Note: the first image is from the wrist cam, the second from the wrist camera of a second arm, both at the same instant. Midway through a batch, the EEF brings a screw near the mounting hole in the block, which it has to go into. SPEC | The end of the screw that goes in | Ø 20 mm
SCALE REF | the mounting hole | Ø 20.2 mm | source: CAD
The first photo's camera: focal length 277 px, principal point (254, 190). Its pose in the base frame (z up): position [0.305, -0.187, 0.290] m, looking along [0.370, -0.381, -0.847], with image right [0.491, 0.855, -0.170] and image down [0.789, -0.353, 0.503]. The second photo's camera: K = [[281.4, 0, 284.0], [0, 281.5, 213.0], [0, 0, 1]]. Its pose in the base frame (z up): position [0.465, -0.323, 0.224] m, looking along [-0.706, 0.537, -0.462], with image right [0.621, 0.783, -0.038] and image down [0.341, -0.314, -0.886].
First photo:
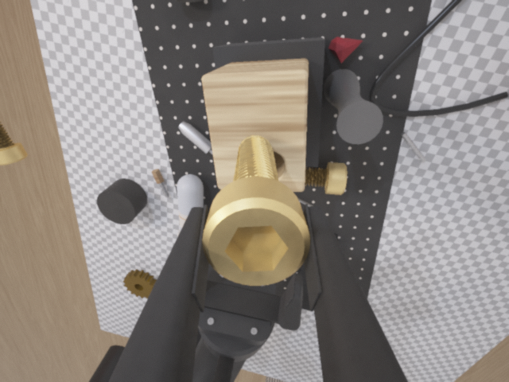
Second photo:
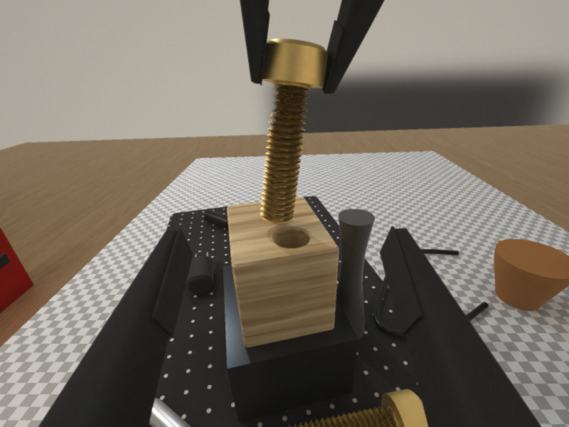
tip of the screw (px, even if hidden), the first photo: (255, 151)
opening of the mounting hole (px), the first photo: (268, 166)
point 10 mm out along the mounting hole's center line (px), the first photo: (266, 174)
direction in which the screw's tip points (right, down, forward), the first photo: [0.00, -0.44, 0.90]
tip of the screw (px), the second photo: (276, 218)
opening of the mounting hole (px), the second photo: (292, 237)
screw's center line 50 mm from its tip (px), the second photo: (286, 130)
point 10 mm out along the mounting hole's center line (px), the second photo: (291, 221)
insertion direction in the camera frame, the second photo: [0.04, 0.89, 0.46]
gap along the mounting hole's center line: 7 mm
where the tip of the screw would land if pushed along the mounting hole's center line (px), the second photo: (277, 227)
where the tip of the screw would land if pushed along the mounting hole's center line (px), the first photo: (257, 147)

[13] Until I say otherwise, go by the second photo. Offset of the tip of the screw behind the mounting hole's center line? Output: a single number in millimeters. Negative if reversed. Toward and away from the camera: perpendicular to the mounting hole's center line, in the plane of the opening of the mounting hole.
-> +11

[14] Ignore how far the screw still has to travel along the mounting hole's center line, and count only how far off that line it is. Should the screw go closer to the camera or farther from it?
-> Closer

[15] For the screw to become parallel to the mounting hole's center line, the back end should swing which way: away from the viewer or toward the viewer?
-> toward

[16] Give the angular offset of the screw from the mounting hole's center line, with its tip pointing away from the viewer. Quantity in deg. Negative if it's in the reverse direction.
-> -6

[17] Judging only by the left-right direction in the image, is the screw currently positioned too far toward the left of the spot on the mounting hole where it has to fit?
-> Yes

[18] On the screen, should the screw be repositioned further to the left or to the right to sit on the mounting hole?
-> It should be repositioned further to the right.

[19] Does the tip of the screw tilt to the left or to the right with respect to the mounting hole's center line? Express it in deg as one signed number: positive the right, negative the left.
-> -9

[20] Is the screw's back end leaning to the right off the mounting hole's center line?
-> yes

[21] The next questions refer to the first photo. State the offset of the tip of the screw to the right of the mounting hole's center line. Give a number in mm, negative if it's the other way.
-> -10

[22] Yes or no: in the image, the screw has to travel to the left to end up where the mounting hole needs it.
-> No
